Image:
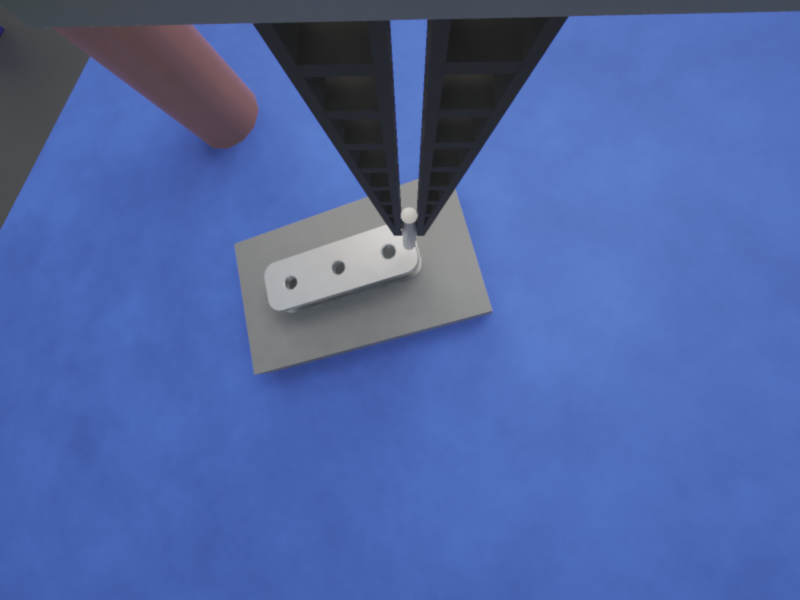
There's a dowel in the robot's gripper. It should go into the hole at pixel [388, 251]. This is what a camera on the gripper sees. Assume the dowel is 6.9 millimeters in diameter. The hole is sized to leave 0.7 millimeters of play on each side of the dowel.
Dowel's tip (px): [409, 243]
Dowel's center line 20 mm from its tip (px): [409, 232]
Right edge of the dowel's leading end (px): [415, 243]
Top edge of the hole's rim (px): [388, 244]
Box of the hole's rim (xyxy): [381, 244, 395, 258]
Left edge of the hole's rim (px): [381, 251]
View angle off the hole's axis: 22°
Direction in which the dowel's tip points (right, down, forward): [0.02, 0.13, 0.99]
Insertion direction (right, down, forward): [0.23, 0.14, 0.96]
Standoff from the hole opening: 12 mm
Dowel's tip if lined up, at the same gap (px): [382, 245]
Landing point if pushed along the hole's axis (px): [413, 249]
